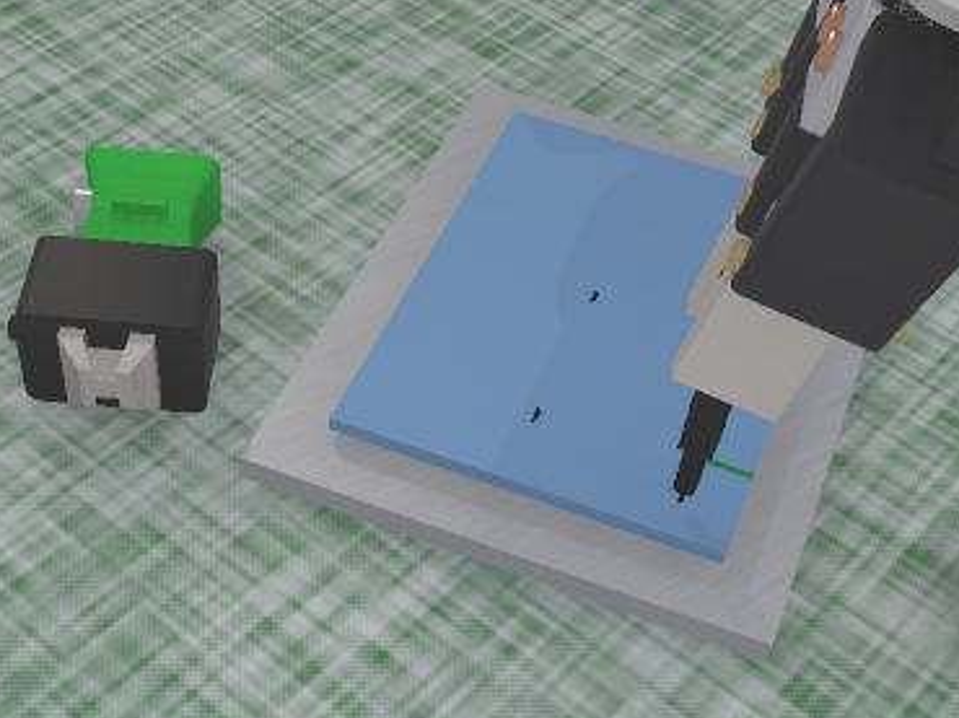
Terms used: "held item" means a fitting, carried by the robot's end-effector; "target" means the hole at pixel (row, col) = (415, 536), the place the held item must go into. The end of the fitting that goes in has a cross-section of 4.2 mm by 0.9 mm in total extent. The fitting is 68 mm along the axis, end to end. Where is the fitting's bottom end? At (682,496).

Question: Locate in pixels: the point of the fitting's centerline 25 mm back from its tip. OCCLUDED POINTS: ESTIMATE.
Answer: (709,411)
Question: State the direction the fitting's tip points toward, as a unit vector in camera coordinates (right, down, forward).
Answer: [-0.02, 0.53, 0.85]
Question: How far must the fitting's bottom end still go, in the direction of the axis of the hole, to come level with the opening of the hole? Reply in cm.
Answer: 0.2 cm
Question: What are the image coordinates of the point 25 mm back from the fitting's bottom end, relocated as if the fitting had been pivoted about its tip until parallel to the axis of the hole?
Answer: (713,401)
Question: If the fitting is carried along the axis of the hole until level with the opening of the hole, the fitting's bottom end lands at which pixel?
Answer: (679,503)
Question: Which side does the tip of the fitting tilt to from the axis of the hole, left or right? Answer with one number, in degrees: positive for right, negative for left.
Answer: 1
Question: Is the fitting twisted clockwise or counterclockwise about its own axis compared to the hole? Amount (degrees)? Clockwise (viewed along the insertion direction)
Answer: Unclear from this view: somewhere between 11 degrees clockwise and 28 degrees counterclockwise. A closer look or another angle would help.
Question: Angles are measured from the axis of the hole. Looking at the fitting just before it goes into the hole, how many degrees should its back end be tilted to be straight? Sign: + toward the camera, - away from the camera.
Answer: -6°
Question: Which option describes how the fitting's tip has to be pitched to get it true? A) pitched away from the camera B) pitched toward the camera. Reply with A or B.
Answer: B
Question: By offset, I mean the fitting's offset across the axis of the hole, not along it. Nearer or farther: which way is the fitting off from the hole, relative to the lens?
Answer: Nearer
